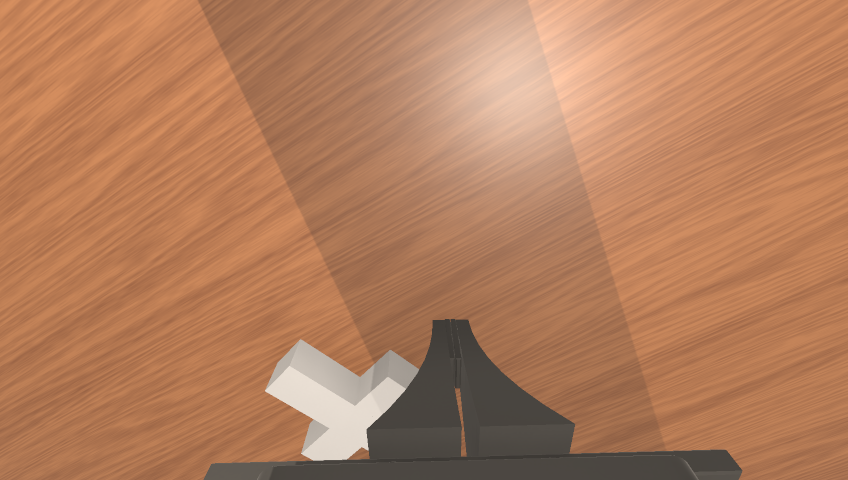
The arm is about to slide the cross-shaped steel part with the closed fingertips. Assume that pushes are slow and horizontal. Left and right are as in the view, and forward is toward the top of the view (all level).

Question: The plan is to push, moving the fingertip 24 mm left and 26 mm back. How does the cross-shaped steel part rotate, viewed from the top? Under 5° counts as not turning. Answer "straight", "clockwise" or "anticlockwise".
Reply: straight
